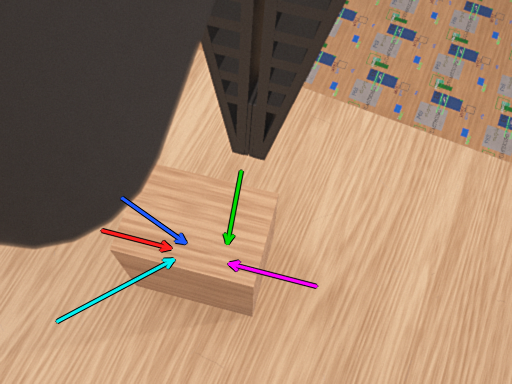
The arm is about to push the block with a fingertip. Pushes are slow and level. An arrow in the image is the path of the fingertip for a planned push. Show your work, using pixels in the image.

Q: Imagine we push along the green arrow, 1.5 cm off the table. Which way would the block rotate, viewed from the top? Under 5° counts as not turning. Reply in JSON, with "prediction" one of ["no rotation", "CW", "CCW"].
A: Center of mass: (201, 243)
Path: (241, 171) to (227, 242)
Looking along the push, its line passes 1.3 cm left of the center of mass.
Pushing on the left turns it clockwise.
Answer: {"prediction": "CW"}
